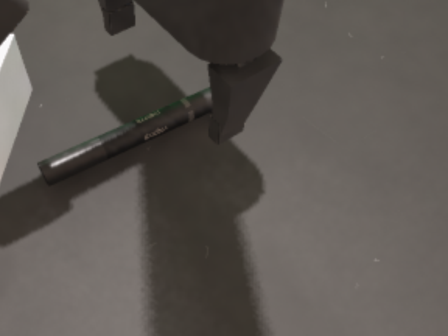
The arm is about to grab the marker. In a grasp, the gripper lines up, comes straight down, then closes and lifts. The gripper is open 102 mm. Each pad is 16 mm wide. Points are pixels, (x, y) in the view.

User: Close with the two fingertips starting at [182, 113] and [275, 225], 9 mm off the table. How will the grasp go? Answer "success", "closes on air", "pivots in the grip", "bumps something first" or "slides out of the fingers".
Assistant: bumps something first
